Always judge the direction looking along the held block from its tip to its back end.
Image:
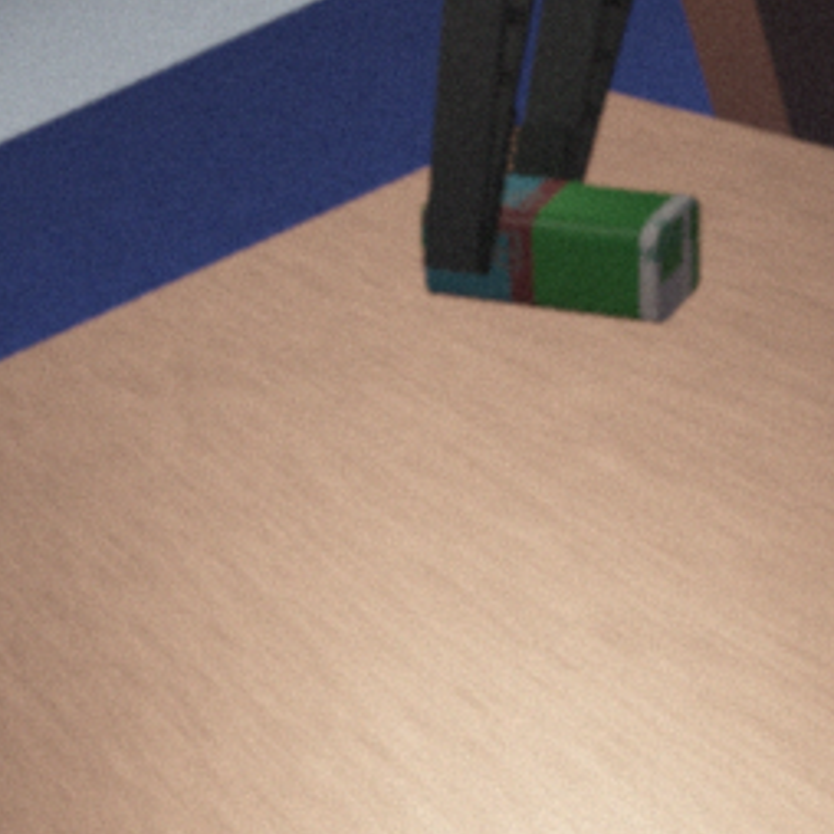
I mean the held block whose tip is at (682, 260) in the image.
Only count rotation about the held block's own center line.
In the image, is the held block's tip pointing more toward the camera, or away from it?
Toward
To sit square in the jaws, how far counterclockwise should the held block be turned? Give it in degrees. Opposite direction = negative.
-30
